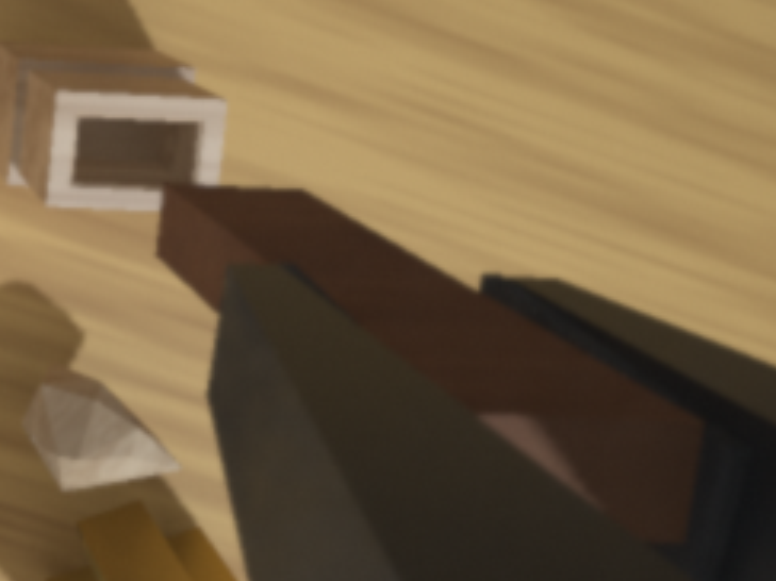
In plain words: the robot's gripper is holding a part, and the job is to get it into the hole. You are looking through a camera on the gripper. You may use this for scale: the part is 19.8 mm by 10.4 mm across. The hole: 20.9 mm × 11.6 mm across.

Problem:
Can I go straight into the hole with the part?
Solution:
Yes. It's lined up and straight, so guide it straight in.
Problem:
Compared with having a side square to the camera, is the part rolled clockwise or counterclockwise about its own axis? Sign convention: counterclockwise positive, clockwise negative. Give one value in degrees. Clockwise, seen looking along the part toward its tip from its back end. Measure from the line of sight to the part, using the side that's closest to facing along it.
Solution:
+33
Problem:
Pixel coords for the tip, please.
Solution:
(229, 222)
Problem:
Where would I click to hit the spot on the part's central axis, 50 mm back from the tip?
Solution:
(453, 387)
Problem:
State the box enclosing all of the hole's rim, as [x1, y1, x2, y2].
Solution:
[73, 116, 200, 189]
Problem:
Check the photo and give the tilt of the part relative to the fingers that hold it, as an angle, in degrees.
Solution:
5°
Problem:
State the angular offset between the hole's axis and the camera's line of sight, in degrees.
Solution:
24°
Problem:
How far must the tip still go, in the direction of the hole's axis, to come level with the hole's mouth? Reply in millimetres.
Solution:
37.9 mm
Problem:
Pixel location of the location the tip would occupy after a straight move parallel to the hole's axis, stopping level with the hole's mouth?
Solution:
(135, 152)
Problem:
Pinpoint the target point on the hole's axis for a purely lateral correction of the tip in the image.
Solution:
(230, 223)
